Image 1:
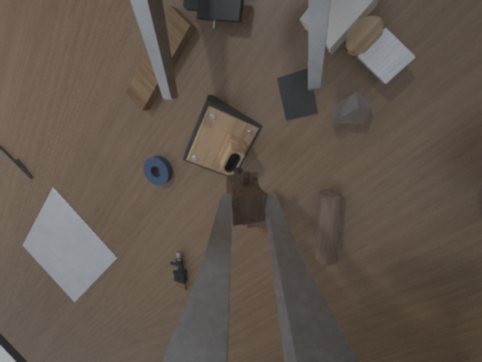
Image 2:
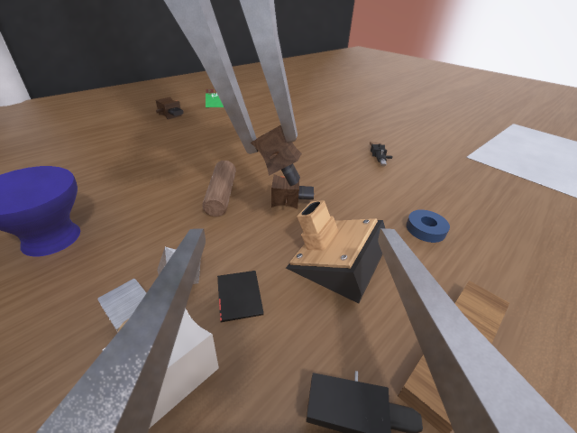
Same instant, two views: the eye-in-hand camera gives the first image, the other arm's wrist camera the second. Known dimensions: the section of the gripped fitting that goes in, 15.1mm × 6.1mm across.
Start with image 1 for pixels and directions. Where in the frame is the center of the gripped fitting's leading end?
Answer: [237, 175]

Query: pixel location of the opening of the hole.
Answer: [232, 163]

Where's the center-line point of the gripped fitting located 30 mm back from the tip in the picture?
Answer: [247, 205]

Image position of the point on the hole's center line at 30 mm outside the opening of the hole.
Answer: [234, 185]

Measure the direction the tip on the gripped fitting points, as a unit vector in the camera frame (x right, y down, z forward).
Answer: [-0.21, -0.58, 0.79]

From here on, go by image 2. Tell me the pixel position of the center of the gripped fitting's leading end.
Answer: [295, 181]

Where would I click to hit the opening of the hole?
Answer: [310, 208]

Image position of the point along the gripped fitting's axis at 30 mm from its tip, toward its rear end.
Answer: [272, 138]

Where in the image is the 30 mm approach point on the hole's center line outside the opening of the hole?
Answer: [294, 166]

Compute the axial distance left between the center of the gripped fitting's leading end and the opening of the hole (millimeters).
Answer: 21.2 mm

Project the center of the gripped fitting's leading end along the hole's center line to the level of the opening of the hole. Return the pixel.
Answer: [306, 210]

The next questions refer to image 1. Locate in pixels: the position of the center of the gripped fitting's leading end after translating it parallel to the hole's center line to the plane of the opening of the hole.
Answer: [236, 160]

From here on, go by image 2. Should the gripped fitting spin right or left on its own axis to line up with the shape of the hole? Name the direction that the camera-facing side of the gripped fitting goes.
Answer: Left

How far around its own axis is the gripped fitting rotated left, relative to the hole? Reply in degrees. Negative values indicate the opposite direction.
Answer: -25

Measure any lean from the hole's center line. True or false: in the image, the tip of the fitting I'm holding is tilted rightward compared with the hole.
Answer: True

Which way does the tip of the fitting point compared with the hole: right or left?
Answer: Right

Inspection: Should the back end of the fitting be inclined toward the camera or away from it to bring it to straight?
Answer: The back end should be inclined 5° toward the camera.

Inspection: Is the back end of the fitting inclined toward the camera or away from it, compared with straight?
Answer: The back end is inclined 5° away from the camera.
